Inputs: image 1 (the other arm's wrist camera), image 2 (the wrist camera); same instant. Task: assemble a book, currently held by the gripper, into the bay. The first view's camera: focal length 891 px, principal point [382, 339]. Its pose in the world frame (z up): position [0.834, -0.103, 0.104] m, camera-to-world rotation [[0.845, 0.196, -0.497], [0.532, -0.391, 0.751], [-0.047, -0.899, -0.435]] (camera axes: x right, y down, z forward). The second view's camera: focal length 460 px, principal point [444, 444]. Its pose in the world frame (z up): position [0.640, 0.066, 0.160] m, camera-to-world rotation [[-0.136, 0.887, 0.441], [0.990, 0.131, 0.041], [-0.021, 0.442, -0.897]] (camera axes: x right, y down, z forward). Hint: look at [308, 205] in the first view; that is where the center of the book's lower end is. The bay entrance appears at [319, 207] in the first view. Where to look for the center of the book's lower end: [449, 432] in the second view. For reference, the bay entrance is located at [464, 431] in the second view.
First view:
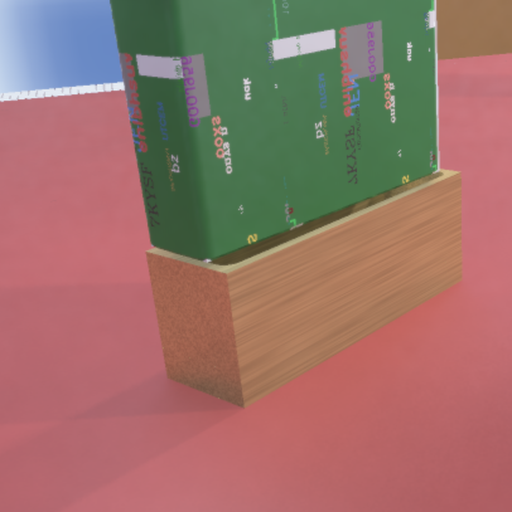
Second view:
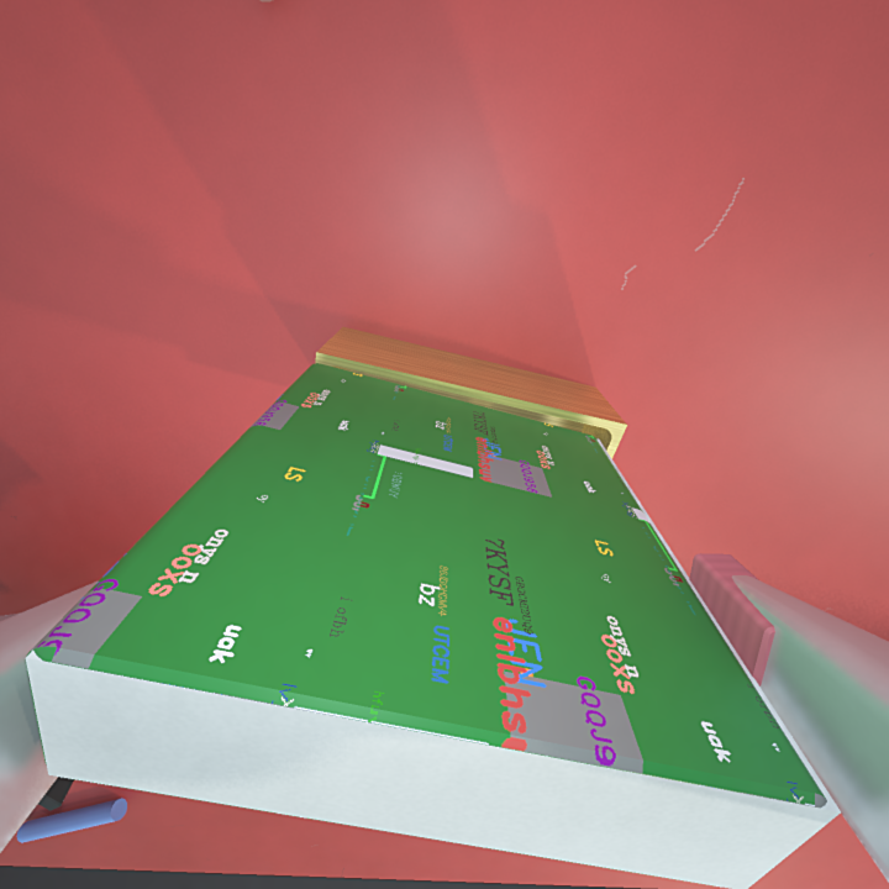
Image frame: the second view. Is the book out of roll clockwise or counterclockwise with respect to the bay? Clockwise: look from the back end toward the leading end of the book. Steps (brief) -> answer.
Across its leading end, its midline runs from [306, 395] to [584, 466]
Matched to the bay, that would run from [305, 399] to [586, 462]
So it's rolled about 2° clockwise
Answer: clockwise

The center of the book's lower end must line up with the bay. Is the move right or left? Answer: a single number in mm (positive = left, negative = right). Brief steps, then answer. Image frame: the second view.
Leading end at [449, 432], bay at [464, 431]
Gap along the axis ≈ 1.9 mm
Pushed straight in, it lands at [449, 429]
Its miss has a component of 14.7 px left
Scale that way ≈ 3.31 px/mm
Offset = 14.7 / 3.31 = 4.4 mm
Answer: -4.4

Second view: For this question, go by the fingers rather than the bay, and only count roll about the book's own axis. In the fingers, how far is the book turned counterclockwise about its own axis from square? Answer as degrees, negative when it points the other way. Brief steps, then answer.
Across its leading end, its midline runs from [306, 395] to [584, 466]
Square in the fingers, that would run from [305, 428] to [594, 435]
So it's rolled about 14° clockwise
Answer: -14
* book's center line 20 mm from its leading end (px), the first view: [302, 127]
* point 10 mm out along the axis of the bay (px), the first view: [316, 170]
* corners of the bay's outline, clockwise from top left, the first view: [161, 249], [387, 163], [448, 172], [227, 267]
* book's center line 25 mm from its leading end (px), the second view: [448, 474]
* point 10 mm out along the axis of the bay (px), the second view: [465, 446]
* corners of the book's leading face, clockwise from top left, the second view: [310, 363], [597, 438], [572, 493], [301, 425]
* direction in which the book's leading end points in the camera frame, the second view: [0.02, -0.44, 0.90]
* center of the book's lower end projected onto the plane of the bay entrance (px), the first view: [309, 212]

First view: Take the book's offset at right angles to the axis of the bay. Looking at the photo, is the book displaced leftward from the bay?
Yes

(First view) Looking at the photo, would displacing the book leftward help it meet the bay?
No
